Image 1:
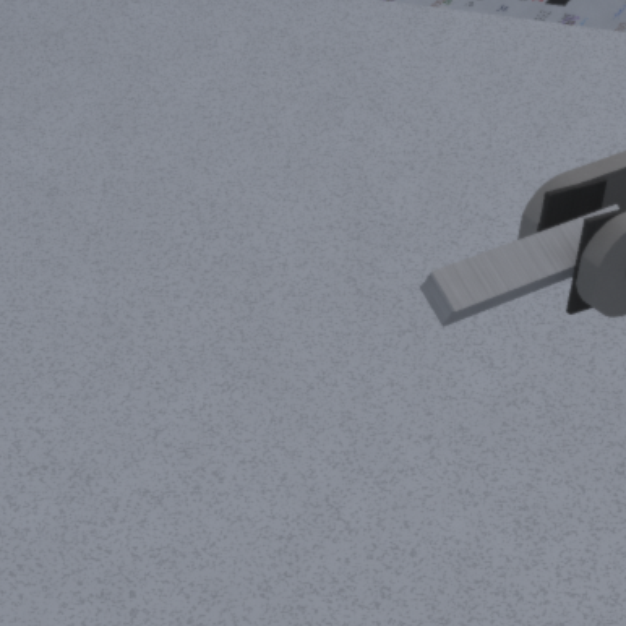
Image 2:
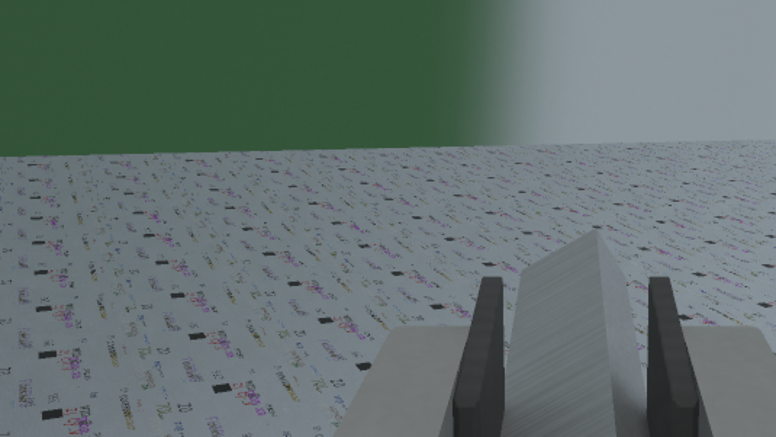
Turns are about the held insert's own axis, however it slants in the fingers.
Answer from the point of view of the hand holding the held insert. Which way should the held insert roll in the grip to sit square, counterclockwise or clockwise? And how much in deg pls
Clockwise, 30 degrees
